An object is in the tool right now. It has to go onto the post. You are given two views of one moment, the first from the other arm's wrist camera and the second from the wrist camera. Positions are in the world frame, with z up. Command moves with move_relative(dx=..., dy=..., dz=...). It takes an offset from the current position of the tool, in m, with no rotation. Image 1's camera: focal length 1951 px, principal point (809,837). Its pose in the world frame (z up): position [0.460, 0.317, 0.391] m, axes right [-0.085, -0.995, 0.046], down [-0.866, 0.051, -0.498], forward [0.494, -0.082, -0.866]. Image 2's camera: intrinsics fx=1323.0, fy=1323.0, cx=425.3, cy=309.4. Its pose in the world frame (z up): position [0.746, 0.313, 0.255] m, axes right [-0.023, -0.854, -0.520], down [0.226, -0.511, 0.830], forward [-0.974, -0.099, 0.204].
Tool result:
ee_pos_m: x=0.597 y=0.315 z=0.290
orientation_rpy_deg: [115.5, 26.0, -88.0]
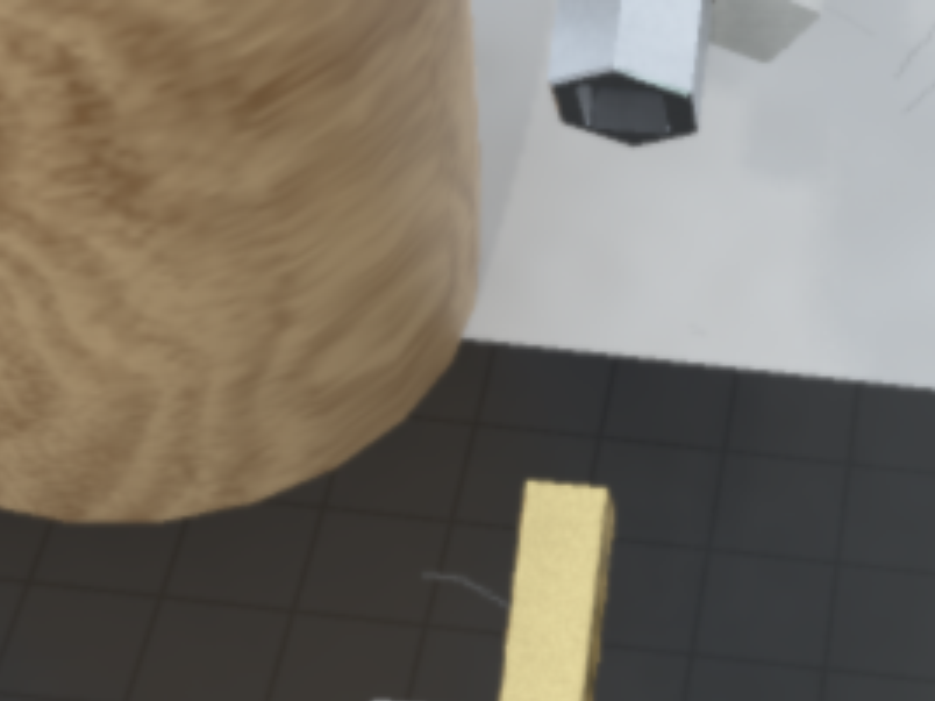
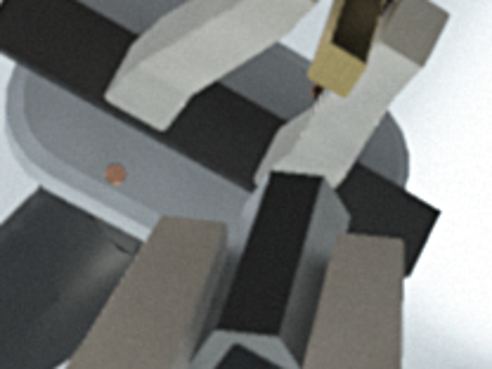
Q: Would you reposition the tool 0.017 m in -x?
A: move_relative(dx=-0.017, dy=0.000, dz=0.000)
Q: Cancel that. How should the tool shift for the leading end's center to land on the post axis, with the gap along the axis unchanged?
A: move_relative(dx=0.001, dy=0.001, dz=-0.003)
